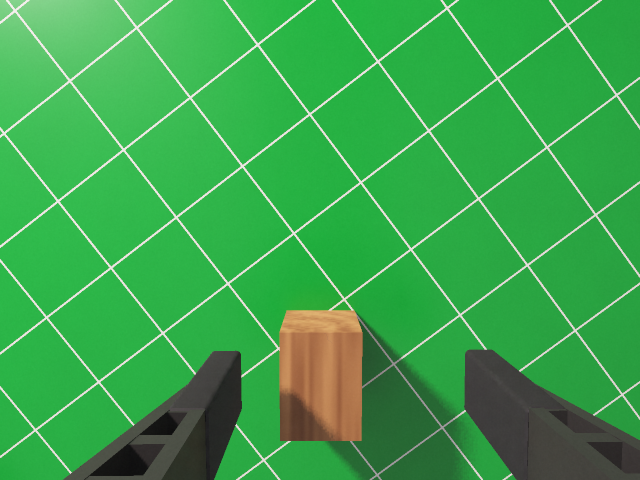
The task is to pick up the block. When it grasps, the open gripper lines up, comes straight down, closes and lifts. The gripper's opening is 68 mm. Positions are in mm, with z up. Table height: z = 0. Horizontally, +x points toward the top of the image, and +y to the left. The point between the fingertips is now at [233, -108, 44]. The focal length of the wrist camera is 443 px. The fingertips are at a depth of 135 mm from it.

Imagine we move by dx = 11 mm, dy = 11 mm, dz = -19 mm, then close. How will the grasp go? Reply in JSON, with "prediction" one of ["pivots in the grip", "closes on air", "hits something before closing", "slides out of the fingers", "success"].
{"prediction": "success"}

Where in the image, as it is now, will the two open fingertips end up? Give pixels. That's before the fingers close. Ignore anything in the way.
[219, 327] and [415, 327]
